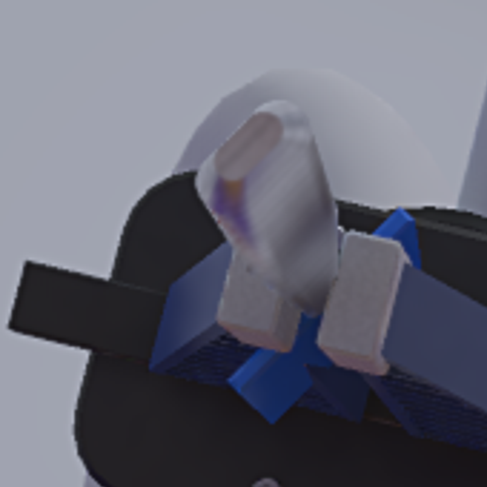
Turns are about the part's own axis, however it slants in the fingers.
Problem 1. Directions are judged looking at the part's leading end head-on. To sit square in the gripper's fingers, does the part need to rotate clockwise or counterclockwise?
Counterclockwise
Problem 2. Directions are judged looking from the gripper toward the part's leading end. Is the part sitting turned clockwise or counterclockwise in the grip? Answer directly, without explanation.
Counterclockwise
